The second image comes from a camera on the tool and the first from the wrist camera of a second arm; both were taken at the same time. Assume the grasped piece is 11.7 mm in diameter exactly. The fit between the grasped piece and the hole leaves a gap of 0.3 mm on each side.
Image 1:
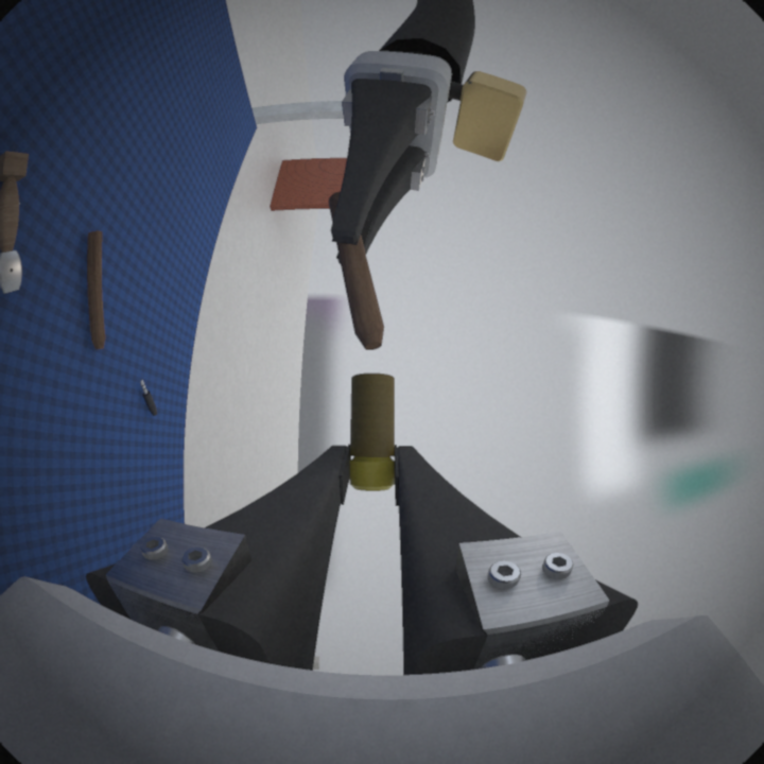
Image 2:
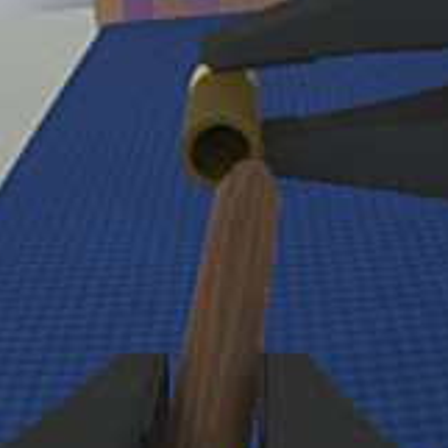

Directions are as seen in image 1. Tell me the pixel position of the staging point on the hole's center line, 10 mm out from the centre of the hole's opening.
[373, 352]
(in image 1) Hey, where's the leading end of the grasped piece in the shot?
[373, 346]
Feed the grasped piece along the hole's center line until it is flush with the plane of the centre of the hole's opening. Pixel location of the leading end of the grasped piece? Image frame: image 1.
[372, 373]
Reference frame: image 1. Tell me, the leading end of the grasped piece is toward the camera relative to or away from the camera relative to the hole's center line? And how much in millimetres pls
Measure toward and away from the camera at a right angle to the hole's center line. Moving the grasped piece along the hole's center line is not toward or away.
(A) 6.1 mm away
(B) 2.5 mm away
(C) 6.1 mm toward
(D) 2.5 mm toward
C
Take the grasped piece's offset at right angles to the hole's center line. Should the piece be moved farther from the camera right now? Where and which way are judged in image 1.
Yes
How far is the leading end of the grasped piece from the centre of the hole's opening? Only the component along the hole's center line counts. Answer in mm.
10.5 mm
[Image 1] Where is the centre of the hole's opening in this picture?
[373, 377]
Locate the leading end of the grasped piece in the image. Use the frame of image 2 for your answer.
[252, 173]
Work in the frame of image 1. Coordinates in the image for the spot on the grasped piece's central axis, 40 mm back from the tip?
[354, 263]
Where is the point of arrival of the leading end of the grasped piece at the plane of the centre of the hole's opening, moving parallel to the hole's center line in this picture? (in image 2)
[251, 152]
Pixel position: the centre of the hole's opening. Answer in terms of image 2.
[220, 153]
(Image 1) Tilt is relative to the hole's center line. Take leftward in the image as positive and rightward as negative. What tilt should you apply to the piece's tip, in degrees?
13°
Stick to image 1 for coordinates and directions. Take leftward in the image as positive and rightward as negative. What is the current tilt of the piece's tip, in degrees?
-13°
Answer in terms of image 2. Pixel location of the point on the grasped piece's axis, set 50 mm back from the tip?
[217, 382]
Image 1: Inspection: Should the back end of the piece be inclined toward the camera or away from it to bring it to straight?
The back end should be inclined 7° toward the camera.
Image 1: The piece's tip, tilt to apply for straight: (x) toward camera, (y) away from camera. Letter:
y
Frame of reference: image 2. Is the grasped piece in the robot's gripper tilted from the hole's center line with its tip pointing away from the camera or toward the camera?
Toward
